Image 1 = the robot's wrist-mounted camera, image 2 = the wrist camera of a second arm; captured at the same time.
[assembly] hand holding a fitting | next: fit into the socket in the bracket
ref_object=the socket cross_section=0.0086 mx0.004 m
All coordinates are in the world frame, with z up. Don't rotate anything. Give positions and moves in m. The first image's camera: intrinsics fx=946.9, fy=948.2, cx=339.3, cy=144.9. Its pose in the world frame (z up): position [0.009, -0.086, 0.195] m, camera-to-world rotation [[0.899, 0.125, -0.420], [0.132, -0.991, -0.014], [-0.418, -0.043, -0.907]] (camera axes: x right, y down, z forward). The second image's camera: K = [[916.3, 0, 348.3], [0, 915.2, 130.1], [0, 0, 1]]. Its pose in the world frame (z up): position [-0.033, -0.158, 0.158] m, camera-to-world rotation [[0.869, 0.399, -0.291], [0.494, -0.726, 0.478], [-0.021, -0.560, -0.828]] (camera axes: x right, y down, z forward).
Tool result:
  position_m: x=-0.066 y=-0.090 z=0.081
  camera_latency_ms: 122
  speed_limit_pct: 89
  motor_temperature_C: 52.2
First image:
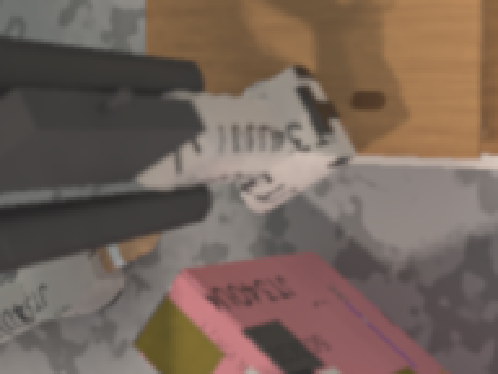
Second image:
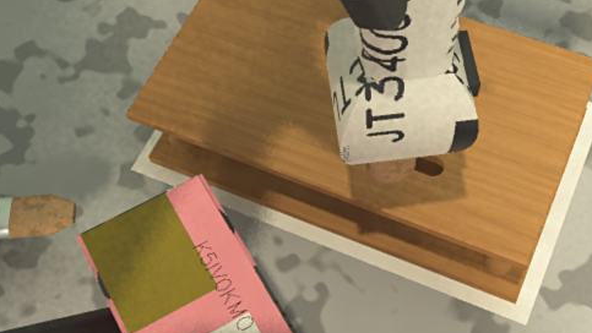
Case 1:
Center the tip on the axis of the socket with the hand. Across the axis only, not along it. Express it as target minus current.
x=0.002 y=0.008 z=0.001

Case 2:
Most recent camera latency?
122 ms

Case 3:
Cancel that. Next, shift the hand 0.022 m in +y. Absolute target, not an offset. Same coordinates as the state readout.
x=-0.066 y=-0.068 z=0.081
